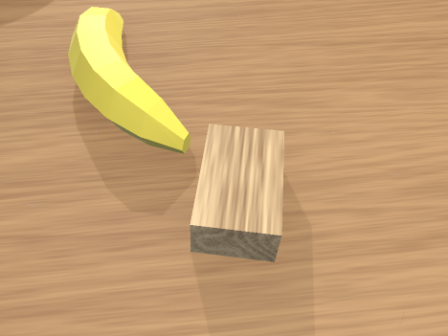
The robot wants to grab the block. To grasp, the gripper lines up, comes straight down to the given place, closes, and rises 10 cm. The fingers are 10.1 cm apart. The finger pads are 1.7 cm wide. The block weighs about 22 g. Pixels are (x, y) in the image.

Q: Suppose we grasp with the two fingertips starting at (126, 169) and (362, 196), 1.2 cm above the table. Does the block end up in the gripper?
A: Yes.
